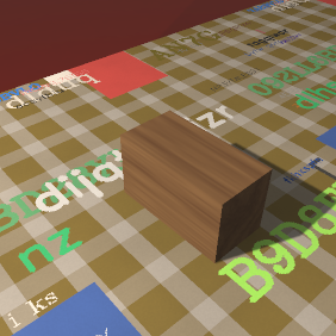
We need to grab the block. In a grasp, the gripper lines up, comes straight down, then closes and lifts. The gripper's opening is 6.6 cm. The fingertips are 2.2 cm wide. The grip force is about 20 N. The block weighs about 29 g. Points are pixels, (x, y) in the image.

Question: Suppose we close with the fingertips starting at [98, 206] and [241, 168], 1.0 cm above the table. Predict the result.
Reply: It's held firmly, and lifts cleanly.
